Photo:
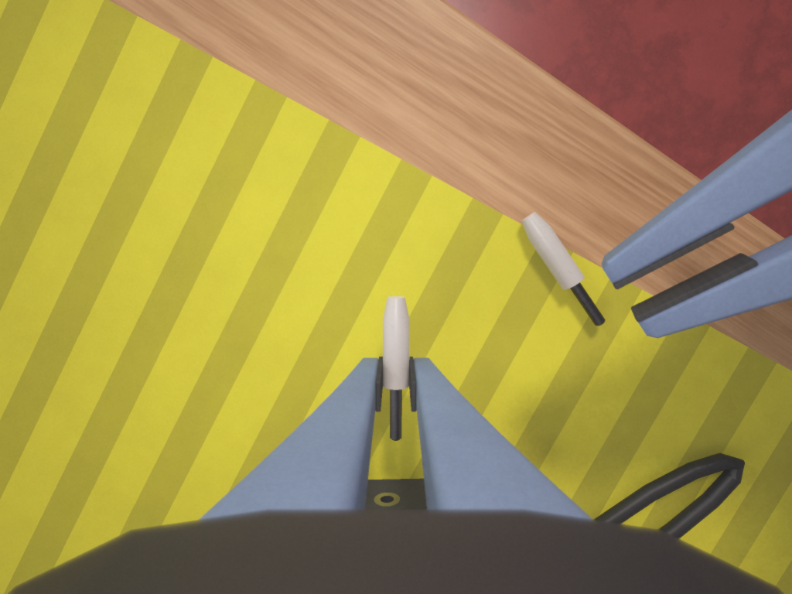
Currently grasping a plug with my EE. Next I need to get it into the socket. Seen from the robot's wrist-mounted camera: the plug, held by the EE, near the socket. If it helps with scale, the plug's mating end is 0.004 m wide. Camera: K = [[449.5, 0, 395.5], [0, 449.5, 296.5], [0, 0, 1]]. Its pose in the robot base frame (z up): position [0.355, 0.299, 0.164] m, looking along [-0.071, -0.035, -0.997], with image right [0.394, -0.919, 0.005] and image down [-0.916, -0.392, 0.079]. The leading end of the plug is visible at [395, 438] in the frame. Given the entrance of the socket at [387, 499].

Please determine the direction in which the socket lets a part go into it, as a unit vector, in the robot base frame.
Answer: [-0.91, -0.41, 0.00]
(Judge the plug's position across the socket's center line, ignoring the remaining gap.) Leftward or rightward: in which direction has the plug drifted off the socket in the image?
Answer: Rightward
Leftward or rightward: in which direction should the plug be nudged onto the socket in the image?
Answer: Leftward
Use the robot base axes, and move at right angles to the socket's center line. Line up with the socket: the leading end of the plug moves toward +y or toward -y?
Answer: +y
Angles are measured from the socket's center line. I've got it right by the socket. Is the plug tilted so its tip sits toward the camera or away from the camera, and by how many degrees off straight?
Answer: Tip away from the camera, 2°
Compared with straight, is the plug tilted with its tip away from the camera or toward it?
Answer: It's tilted with its tip away from the camera.
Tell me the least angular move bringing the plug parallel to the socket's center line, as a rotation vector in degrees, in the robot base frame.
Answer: [-1, 2, 1]
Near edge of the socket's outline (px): [387, 502]
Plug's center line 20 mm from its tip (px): [395, 379]
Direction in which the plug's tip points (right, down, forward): [0.00, 0.99, 0.11]
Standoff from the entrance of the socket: 20 mm
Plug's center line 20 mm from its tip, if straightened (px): [394, 378]
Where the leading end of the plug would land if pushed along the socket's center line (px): [396, 498]
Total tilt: 2°
